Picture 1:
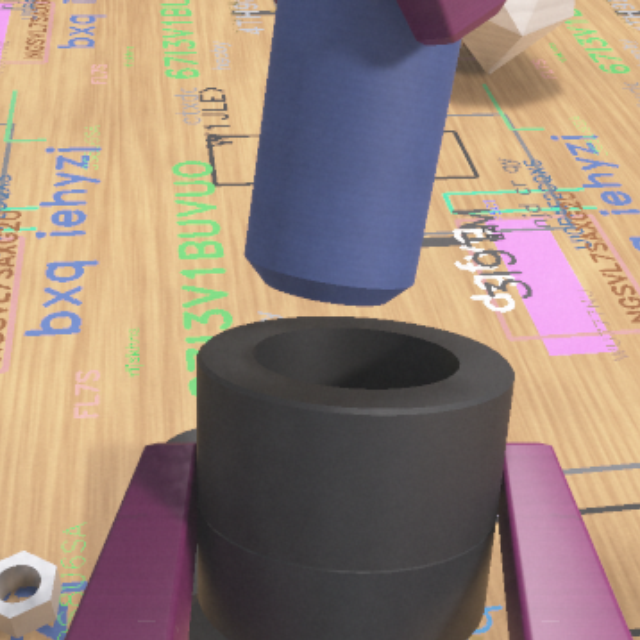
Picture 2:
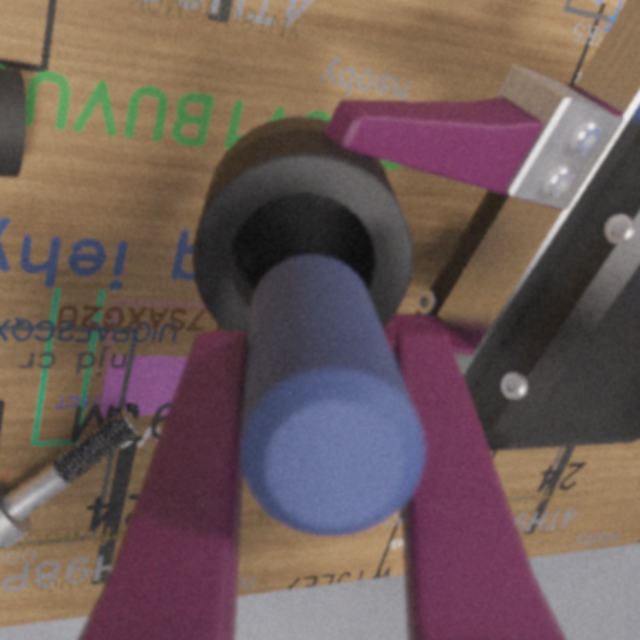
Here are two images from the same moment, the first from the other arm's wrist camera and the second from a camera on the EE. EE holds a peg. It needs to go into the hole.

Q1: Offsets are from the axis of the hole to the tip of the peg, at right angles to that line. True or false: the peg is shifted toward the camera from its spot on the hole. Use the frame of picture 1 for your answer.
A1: True

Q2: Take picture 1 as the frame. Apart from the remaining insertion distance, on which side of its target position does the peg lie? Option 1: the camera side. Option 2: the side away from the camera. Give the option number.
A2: 1

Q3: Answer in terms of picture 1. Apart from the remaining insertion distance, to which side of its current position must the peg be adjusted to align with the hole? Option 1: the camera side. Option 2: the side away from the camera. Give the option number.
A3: 2

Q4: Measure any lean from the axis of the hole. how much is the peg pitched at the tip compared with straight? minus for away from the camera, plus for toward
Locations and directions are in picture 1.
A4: +2°

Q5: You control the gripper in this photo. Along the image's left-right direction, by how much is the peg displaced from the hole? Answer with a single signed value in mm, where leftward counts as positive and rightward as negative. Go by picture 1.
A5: +3.1 mm

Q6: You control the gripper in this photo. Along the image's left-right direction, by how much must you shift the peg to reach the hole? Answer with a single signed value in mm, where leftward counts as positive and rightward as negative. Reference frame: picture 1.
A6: -3.1 mm

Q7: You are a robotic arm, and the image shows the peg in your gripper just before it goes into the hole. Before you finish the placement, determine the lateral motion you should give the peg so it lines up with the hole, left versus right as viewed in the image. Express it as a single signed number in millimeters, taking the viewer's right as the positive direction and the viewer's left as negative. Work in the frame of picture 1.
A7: +3.1 mm

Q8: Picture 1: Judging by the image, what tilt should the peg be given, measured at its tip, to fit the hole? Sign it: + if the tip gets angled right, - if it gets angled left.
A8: 6°

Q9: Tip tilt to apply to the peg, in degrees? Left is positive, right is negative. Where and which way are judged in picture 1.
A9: -6°

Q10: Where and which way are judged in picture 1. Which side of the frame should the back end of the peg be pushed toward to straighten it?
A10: Left
